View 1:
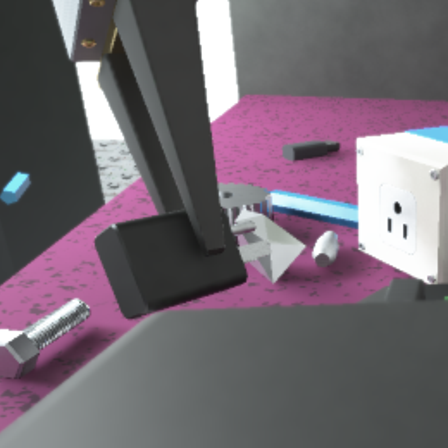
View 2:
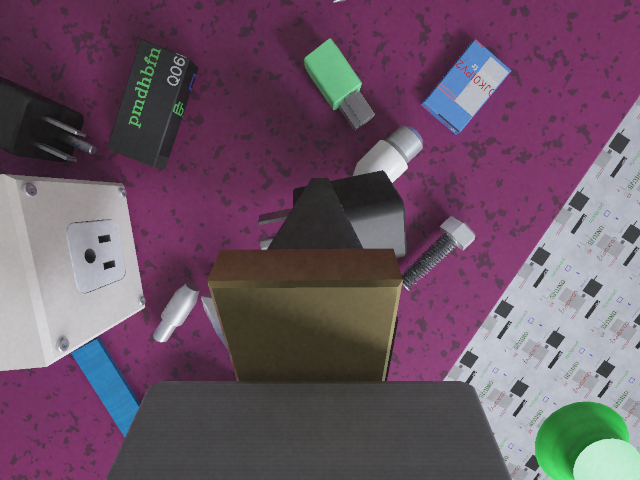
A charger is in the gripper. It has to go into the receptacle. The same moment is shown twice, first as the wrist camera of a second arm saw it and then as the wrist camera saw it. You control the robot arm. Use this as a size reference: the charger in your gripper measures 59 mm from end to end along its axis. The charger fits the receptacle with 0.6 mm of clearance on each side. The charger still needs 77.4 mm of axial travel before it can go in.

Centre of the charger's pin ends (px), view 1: (257, 238)
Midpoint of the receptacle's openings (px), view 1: (397, 219)
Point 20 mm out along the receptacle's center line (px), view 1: (365, 226)
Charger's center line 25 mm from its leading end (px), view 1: (204, 252)
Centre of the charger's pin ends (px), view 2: (262, 238)
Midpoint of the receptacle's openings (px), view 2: (99, 253)
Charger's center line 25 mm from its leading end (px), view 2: (317, 226)
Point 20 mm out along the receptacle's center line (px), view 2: (141, 249)
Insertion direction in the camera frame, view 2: [-0.99, 0.10, 0.03]
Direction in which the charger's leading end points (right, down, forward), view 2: [-0.98, 0.20, 0.04]
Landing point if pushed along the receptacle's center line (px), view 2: (90, 255)
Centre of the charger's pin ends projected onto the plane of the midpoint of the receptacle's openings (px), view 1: (397, 208)

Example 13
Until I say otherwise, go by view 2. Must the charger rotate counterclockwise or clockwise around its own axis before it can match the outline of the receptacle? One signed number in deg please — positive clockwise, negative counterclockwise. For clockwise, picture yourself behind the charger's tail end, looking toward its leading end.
+28

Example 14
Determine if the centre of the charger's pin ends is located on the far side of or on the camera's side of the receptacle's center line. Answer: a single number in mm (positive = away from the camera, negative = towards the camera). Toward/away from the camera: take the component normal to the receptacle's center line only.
-5.7

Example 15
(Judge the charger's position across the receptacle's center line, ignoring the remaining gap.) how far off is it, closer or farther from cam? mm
closer, 5.7 mm

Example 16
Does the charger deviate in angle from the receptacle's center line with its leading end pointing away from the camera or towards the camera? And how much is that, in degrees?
1 degree away
